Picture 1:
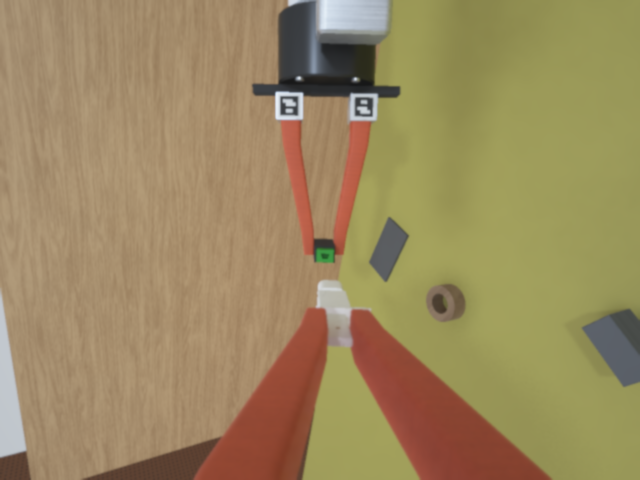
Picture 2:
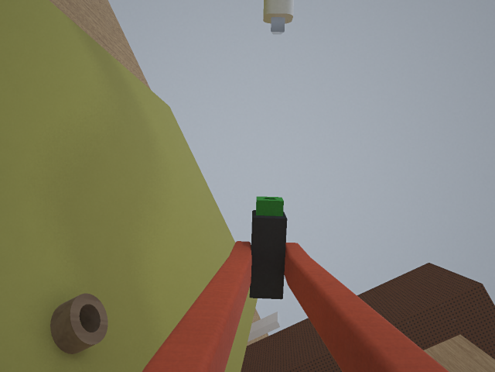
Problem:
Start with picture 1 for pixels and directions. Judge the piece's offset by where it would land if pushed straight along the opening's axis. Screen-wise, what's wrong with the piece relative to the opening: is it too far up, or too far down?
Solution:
It's too far down on the screen.
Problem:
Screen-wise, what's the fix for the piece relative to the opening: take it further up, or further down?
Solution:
Take it further up on the screen.
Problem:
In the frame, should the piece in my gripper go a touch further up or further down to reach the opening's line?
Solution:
up
